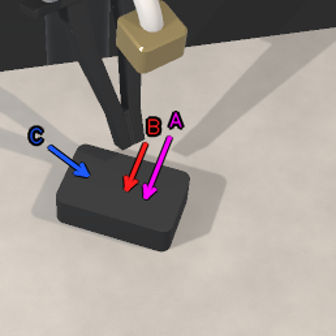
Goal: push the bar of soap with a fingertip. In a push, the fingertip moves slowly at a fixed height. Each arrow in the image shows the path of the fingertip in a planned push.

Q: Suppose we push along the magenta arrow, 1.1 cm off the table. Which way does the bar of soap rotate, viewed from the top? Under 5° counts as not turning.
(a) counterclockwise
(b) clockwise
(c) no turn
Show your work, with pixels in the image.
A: The push goes from [169, 137] to [146, 197].
In the image, it goes mostly down.
The center of mass is at [123, 197].
The push's line passes right of the center of mass.
Pushing down, right of the center of mass, turns it clockwise.
Answer: b
